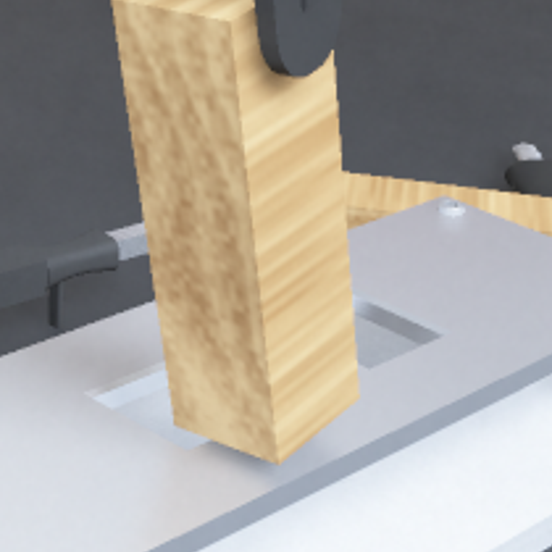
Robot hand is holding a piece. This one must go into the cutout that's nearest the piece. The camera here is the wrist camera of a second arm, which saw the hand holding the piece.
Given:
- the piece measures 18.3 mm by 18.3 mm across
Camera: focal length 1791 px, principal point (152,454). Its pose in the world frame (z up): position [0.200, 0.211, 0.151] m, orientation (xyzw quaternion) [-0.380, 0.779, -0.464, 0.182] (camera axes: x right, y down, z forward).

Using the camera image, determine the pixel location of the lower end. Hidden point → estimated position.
(266,412)
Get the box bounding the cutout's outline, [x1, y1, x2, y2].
[91, 356, 279, 446]
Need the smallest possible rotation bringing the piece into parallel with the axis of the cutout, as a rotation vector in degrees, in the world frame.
[12, -4, 0]
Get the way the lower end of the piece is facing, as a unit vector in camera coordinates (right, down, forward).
[0.13, 0.81, 0.57]
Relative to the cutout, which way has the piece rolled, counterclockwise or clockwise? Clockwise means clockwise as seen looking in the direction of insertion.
Counterclockwise
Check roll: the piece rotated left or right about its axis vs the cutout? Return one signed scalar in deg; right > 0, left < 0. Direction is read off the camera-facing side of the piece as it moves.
4.1
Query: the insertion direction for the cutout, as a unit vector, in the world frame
[0.00, 0.00, -1.00]
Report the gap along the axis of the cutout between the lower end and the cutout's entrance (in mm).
2.8
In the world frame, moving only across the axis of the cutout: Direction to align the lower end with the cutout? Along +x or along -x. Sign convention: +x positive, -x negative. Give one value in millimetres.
12.7
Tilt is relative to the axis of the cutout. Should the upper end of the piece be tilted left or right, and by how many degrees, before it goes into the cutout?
Right, 10.9 degrees
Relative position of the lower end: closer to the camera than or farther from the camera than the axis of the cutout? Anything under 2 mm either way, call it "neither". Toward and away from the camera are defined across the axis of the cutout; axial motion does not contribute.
Closer
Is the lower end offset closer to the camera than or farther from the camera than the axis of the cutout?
Closer
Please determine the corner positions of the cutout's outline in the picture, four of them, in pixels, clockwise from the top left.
(91,393), (184,356), (279,405), (186,446)
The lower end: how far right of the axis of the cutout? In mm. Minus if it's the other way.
11.5
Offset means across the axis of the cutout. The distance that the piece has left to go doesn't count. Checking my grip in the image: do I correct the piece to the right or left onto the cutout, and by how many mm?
Left, 11.5 mm
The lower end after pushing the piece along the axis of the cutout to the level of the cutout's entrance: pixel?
(264,429)
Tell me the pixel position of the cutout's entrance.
(185,399)
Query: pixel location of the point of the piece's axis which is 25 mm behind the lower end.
(249,253)
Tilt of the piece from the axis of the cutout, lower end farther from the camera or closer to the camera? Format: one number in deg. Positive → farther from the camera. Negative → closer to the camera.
5.5
